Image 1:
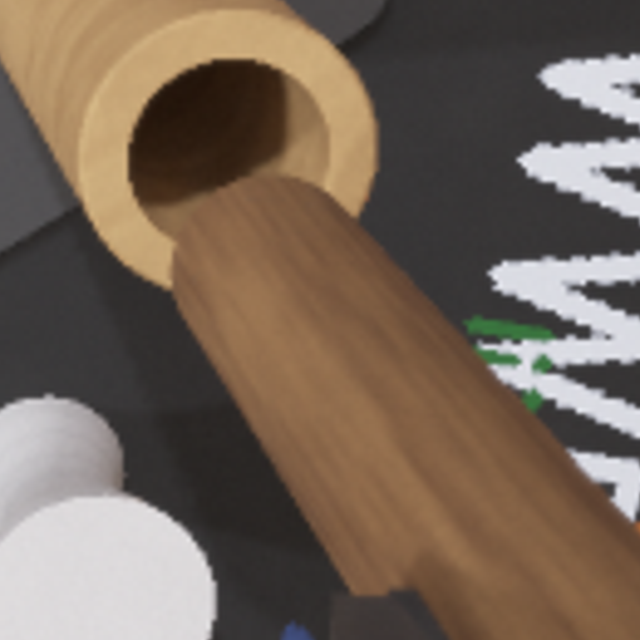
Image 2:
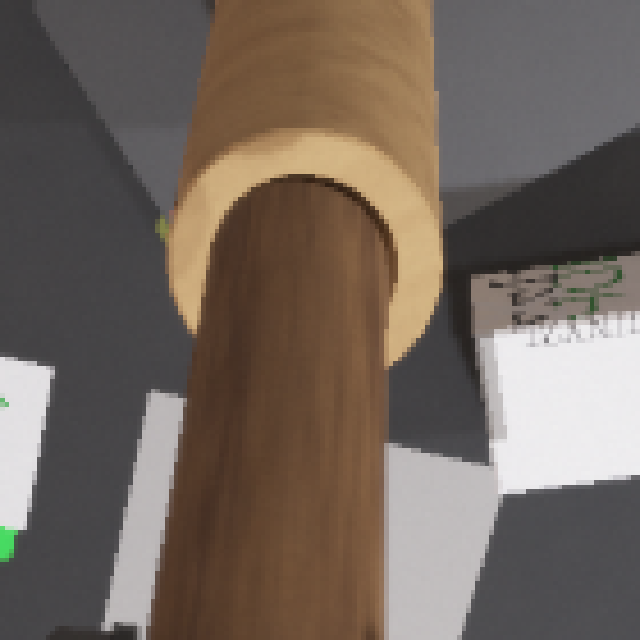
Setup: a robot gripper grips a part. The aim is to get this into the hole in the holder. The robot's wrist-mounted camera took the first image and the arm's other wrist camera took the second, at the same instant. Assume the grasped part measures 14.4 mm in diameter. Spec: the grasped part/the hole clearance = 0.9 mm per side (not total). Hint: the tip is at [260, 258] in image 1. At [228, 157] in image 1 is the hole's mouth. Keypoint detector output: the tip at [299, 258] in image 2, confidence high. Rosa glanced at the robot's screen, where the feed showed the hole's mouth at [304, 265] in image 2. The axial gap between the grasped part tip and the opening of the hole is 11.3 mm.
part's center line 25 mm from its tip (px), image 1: [342, 367]
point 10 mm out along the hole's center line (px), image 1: [255, 190]
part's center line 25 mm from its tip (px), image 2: [288, 388]
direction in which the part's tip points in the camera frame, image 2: [-0.03, -0.58, 0.82]
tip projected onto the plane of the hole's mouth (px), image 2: [303, 208]
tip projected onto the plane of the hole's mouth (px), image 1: [229, 217]

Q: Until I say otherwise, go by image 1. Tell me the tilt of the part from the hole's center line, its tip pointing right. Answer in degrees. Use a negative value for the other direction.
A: 0

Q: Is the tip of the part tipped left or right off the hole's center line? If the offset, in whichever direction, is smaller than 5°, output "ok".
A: ok

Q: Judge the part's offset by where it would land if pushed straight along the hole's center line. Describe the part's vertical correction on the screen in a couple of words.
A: Move it up
